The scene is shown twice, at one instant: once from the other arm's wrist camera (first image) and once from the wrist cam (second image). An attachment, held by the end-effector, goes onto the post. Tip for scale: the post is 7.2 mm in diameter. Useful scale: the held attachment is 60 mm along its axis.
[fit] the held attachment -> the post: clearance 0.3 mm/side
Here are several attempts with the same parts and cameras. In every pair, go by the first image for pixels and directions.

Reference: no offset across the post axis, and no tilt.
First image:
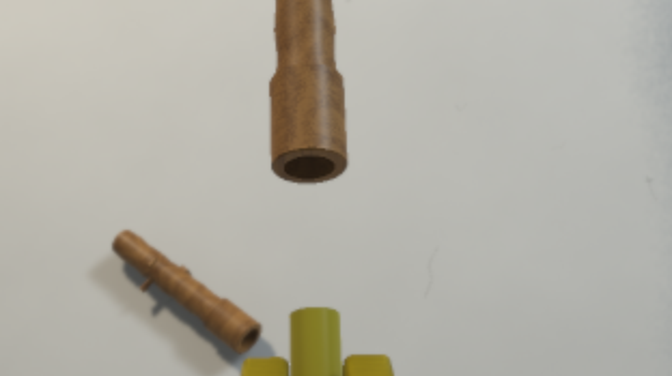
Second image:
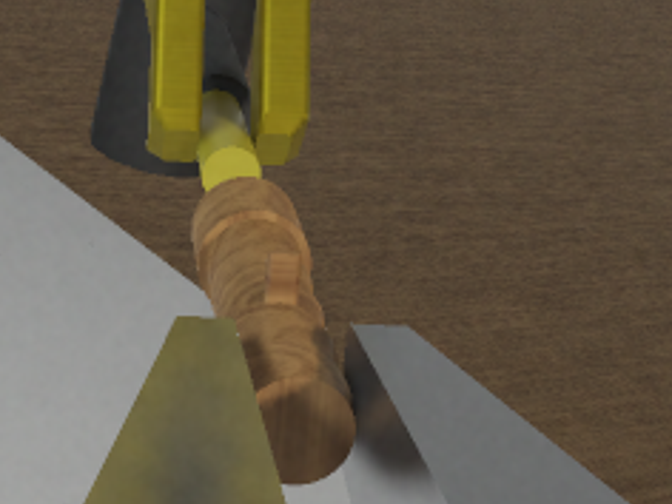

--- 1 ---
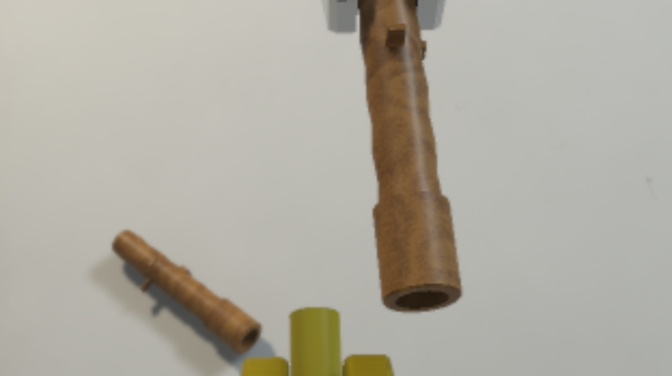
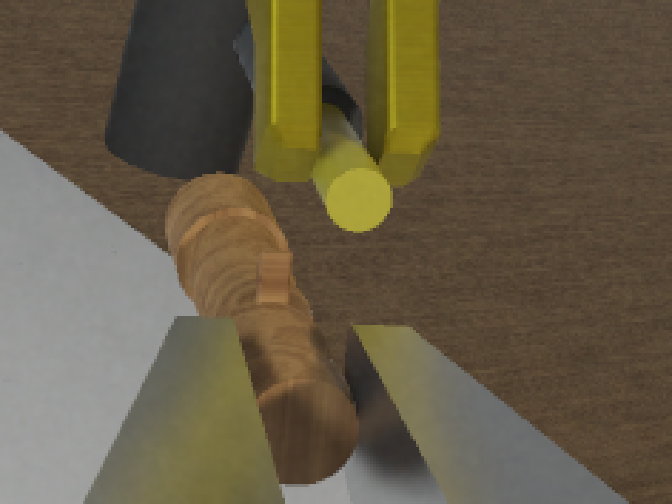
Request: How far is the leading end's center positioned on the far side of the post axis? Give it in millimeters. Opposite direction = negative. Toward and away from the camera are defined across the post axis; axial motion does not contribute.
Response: +3.5
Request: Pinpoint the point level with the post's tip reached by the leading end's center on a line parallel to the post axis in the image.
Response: (423, 317)
